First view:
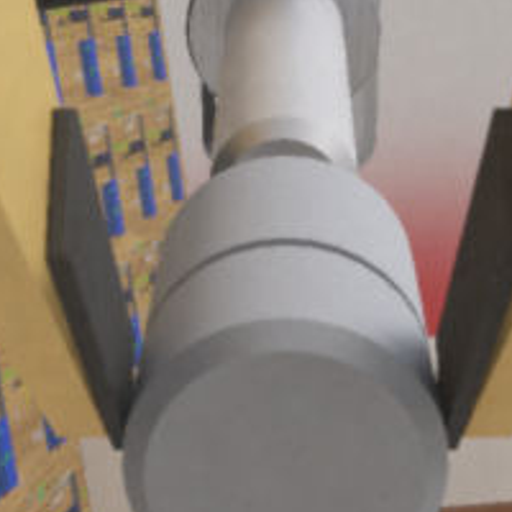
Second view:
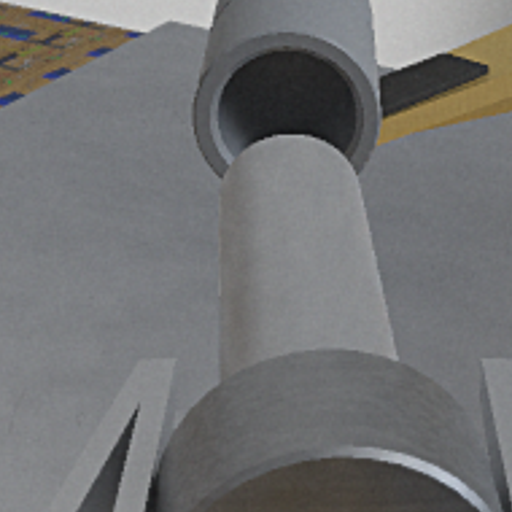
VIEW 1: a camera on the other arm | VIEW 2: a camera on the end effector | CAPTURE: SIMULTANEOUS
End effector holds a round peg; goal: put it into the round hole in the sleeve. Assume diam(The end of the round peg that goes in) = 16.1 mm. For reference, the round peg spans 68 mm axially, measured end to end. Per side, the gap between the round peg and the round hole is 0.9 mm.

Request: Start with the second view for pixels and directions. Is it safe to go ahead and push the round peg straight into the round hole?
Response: Not yet. Swing the round peg's tail end 4 degrees to the left, pivoting on its tip. Move the round peg 1 mm to the left. Then slide it straight in.
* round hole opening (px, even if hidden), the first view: (285, 277)
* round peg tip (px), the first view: (283, 193)
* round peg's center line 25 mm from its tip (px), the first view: (283, 110)
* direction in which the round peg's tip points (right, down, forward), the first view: [0.00, 0.49, -0.87]
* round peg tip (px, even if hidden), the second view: (289, 193)
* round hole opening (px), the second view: (286, 119)
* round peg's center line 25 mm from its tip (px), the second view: (301, 303)
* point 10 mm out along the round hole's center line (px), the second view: (284, 150)
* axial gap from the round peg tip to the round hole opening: 22 mm
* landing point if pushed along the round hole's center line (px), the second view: (293, 120)
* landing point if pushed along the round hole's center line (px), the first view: (283, 269)
